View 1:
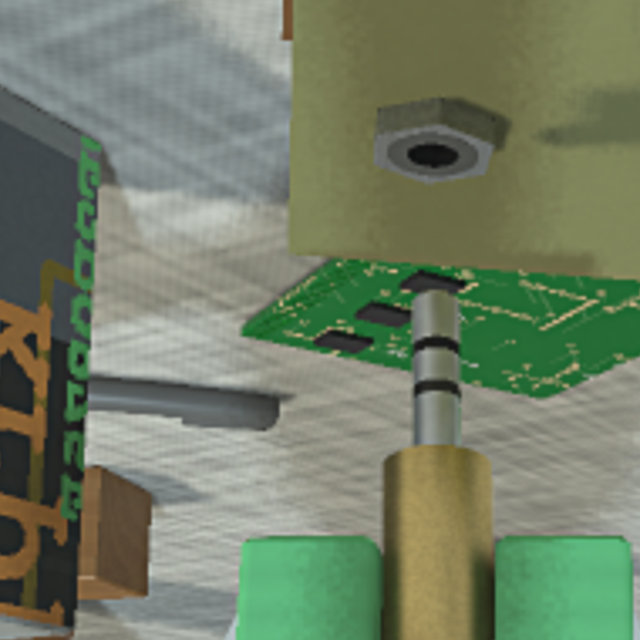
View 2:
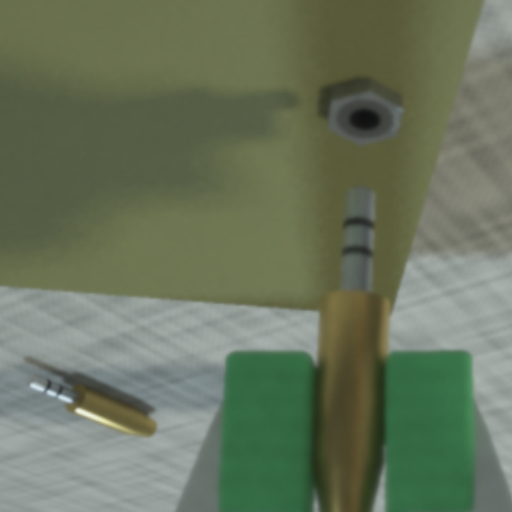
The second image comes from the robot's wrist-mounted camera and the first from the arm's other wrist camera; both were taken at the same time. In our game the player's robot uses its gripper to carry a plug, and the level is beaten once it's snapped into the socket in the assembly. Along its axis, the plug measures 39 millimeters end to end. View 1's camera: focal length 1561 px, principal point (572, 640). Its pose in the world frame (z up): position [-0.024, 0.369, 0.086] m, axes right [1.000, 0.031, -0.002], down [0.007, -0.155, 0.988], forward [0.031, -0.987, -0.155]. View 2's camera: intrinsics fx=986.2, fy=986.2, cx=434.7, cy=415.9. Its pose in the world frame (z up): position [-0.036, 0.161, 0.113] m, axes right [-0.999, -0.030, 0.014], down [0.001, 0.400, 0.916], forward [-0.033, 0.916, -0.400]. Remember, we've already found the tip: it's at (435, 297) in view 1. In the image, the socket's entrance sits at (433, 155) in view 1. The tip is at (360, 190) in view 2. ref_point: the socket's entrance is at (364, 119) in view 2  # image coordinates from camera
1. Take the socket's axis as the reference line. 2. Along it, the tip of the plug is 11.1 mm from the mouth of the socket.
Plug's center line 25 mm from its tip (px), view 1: (438, 611)
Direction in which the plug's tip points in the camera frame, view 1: [-0.04, -0.95, 0.31]
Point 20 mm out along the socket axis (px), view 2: (362, 259)
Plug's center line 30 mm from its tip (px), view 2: (348, 440)
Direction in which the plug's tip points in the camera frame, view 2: [0.02, -0.97, 0.25]
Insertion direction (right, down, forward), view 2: [-0.01, -0.92, 0.40]
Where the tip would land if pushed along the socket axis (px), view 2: (361, 115)
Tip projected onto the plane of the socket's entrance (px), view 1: (437, 159)
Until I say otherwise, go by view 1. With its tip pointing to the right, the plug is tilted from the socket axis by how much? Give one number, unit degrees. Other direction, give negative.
-1.3
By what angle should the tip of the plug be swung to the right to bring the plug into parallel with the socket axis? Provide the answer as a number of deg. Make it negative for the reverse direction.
1.3
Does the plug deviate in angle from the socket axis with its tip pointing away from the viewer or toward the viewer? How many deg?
Away, 9.4°
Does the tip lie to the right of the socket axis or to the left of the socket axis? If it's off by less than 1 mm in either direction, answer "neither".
neither
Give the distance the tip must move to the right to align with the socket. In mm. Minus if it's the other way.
-0.4
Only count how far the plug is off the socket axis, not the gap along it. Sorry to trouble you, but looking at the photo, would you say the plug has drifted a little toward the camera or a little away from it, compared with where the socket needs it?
away
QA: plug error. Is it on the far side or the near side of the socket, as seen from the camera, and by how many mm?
Far side, 0.7 mm
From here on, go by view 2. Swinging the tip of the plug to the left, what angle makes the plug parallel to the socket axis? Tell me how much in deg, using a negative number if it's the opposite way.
1.4
